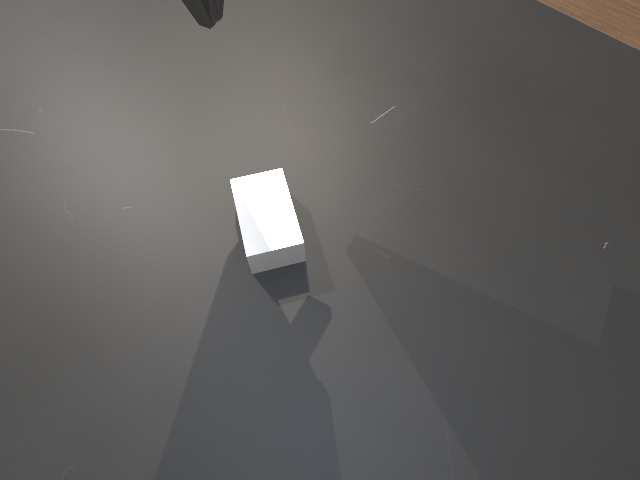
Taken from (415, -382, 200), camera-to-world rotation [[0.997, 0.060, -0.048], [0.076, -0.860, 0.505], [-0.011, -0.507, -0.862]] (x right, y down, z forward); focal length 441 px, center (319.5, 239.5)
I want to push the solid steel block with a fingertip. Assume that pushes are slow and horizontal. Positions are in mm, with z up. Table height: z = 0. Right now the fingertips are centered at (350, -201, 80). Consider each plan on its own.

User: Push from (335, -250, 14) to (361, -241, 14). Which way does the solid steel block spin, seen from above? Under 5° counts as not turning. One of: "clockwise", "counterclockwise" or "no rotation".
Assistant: clockwise

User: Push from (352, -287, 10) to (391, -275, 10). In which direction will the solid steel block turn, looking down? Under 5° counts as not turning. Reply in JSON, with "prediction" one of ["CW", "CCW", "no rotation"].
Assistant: {"prediction": "CCW"}

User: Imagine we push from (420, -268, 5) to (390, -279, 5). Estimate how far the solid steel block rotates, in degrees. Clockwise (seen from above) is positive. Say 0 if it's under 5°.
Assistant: 21

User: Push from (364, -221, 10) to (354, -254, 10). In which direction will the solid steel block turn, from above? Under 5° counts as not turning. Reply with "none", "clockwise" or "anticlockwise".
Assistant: anticlockwise

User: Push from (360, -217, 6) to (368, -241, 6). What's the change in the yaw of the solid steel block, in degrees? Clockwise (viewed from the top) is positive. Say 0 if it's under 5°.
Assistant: 0

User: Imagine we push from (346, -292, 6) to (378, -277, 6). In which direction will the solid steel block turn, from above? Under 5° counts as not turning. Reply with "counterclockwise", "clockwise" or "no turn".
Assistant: counterclockwise

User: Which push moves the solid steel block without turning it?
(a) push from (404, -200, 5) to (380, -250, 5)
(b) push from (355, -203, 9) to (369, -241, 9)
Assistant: (b)

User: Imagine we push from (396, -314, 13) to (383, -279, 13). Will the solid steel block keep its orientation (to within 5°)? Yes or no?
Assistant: Yes

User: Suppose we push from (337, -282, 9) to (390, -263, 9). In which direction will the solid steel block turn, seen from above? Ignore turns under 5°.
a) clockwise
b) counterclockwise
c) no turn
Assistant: b

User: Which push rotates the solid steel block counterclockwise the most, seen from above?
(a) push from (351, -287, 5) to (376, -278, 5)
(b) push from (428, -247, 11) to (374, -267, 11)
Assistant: (a)
